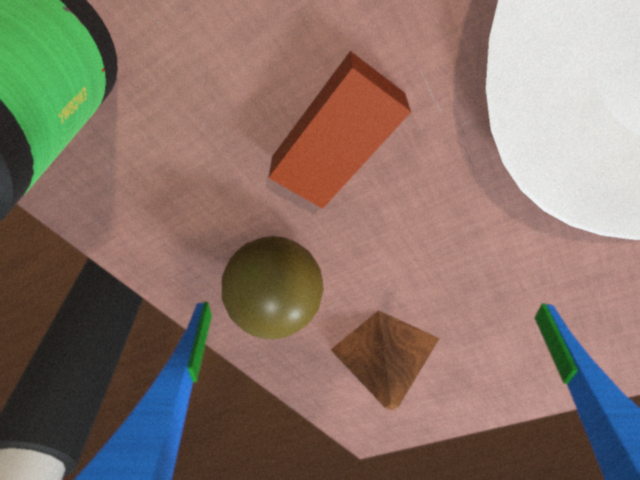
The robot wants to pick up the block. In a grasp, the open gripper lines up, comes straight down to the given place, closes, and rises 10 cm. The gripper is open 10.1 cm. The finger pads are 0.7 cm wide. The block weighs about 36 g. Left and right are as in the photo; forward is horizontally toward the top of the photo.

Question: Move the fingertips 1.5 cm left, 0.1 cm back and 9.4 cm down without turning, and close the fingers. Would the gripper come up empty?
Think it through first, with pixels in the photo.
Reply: Open fingertips: (217, 151) and (431, 152)
Their height above the table: 1.3 cm
Way in: clear.
The fingers overlap it by 0.7 cm from their tips.
Width at the pads: 4.3 cm
Once gripped, the pads press on it about 25° from head-on.
Weight: about 36 g
Center of mass: (335, 136), 0.8 cm horizontally from the middle of where it's gripped
The pads can hold that.
Answer: No

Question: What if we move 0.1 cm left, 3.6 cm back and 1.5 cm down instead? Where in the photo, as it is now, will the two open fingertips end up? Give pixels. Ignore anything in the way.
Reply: (230, 336) and (489, 338)

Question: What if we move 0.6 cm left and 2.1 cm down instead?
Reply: (204, 259) and (497, 260)
